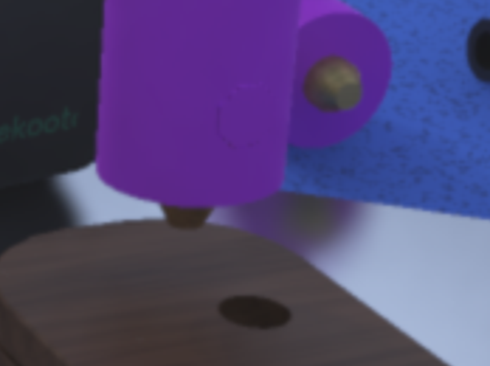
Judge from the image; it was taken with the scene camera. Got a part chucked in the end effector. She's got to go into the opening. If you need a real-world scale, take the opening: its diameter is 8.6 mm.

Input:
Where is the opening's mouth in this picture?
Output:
(254, 311)

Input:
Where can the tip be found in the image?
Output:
(185, 222)

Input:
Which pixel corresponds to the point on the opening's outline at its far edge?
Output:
(256, 296)

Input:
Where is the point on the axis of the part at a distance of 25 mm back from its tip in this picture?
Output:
(200, 19)

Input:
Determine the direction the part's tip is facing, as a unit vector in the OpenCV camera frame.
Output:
[0.01, 0.90, 0.43]

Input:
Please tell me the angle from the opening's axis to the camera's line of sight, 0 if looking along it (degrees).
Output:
63.8 degrees

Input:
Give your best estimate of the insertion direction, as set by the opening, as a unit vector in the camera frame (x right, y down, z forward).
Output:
[-0.03, 0.88, 0.47]

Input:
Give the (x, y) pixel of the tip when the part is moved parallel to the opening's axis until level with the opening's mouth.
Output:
(178, 276)

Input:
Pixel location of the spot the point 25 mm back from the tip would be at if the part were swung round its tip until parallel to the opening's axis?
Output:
(210, 23)

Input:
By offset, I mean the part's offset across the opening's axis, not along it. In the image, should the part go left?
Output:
No

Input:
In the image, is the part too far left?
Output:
Yes

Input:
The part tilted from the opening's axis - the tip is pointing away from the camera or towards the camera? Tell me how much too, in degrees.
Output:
towards, 2.0 degrees

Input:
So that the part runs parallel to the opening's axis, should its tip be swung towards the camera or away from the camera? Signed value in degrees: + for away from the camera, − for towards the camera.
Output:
2.0

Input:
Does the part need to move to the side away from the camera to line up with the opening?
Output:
No
